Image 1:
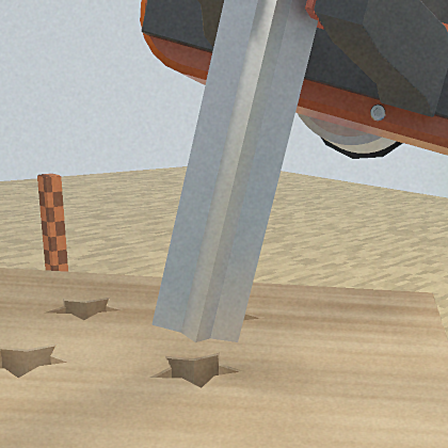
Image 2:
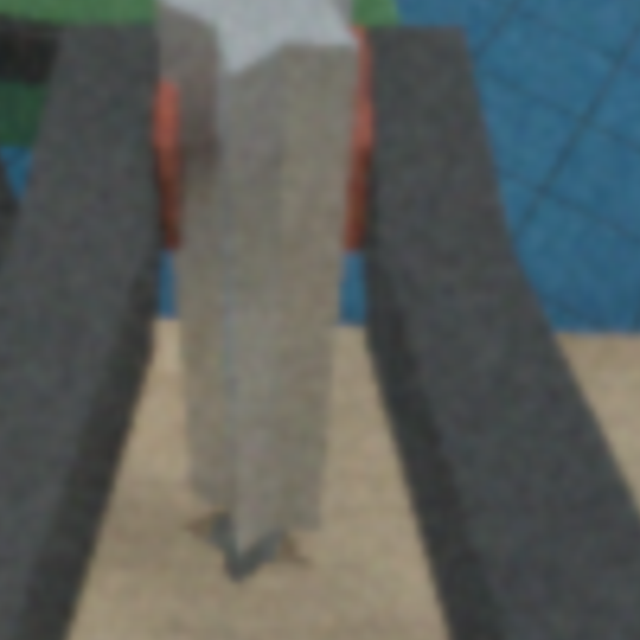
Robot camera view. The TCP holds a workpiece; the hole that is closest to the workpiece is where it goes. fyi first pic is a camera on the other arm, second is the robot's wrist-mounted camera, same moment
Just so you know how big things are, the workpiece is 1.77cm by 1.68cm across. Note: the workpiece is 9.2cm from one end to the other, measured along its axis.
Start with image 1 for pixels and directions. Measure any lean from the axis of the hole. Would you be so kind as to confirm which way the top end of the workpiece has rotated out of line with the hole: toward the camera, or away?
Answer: Away
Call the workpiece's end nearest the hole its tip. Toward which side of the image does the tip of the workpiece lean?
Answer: Left
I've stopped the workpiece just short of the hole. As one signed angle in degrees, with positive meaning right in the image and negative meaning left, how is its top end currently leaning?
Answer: 13.4°
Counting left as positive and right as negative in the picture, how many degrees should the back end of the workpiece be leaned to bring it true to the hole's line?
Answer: 13.4°
